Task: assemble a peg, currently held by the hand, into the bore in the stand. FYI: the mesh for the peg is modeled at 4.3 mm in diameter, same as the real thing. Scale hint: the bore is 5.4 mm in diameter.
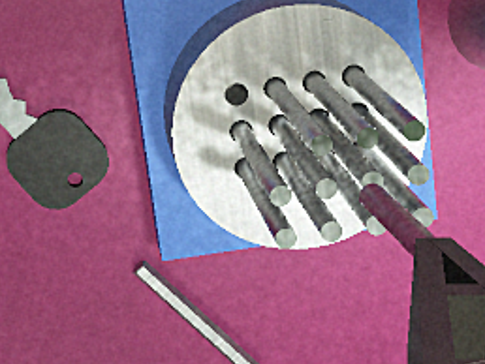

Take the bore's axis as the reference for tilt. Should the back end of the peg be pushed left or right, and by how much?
Left, 4°

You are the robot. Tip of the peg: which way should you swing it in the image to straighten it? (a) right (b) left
a

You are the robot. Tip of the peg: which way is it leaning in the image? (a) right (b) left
b

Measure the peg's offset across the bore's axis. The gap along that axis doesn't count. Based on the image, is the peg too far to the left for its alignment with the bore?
No

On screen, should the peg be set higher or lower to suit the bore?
lower

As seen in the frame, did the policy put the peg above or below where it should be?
Above

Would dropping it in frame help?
Yes
